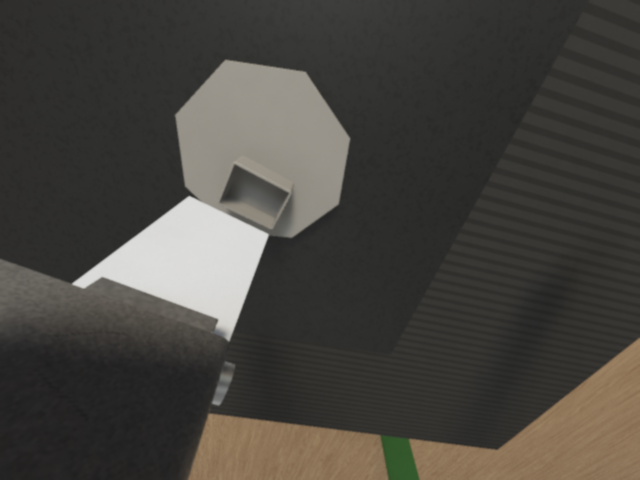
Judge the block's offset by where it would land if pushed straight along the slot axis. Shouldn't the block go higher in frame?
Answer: No
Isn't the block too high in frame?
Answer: Yes
